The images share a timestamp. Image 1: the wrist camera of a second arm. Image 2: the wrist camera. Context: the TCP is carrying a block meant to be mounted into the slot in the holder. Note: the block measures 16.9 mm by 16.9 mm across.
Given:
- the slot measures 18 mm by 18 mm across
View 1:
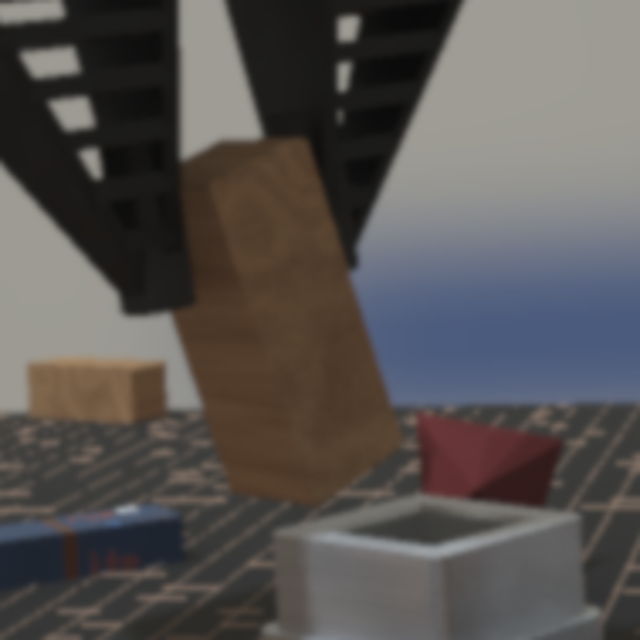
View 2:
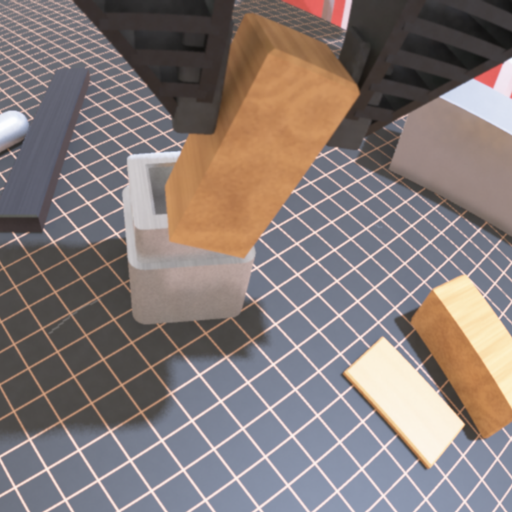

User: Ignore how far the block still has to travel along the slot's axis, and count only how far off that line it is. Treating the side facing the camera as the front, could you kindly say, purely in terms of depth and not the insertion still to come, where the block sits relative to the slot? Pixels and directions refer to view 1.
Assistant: Behind it

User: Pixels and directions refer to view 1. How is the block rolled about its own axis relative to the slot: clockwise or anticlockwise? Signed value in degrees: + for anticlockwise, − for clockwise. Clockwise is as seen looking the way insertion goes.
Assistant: -4

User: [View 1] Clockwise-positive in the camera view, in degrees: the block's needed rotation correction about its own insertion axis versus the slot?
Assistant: -4°

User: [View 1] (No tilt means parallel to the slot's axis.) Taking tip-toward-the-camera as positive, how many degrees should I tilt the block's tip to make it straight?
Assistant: 13 degrees

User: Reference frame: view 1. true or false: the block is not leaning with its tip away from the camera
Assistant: false

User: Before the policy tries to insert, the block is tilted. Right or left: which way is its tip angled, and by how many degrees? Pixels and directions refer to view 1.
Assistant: Right, 14 degrees

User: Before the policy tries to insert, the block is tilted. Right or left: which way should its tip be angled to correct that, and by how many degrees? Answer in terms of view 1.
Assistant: Left, 14 degrees

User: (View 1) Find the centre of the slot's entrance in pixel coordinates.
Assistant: (426, 523)

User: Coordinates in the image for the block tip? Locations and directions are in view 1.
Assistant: (319, 473)

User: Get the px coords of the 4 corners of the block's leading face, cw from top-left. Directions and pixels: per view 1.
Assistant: (242, 495), (320, 441), (397, 451), (317, 507)

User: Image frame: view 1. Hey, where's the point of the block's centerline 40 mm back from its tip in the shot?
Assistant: (227, 195)

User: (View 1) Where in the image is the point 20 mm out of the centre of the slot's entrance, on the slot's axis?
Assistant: (418, 366)

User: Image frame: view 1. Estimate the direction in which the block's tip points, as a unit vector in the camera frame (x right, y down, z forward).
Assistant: [0.29, 0.93, 0.21]

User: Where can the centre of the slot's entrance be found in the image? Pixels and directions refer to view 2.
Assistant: (187, 185)

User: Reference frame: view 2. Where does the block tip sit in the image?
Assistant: (202, 223)

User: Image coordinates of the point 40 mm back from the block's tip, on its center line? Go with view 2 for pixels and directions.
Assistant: (290, 69)

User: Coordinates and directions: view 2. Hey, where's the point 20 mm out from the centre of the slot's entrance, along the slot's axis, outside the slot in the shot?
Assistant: (190, 118)

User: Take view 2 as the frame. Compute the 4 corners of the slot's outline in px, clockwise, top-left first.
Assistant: (148, 165), (215, 161), (230, 208), (155, 212)

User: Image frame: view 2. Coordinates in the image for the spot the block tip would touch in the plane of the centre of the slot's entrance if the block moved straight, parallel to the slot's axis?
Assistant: (200, 238)

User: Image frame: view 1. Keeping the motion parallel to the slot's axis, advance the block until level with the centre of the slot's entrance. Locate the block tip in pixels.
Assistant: (321, 510)
